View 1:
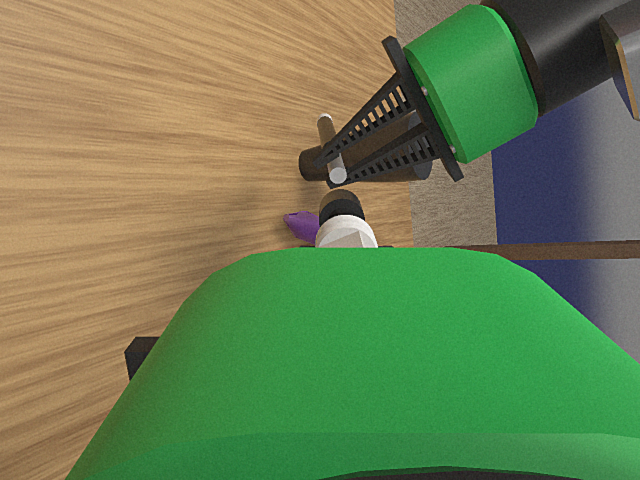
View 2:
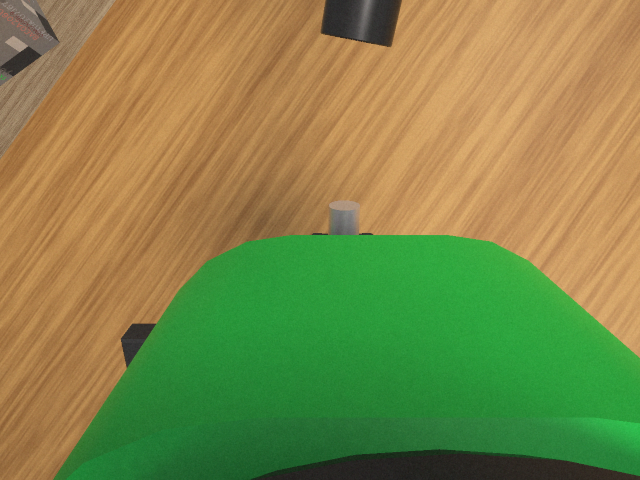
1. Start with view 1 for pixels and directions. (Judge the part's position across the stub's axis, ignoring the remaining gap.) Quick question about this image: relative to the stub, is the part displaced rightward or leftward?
It's displaced leftward.
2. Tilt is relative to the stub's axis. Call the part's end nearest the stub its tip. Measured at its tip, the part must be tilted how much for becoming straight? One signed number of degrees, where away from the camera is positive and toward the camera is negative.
-10.5°
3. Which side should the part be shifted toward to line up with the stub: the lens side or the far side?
the far side
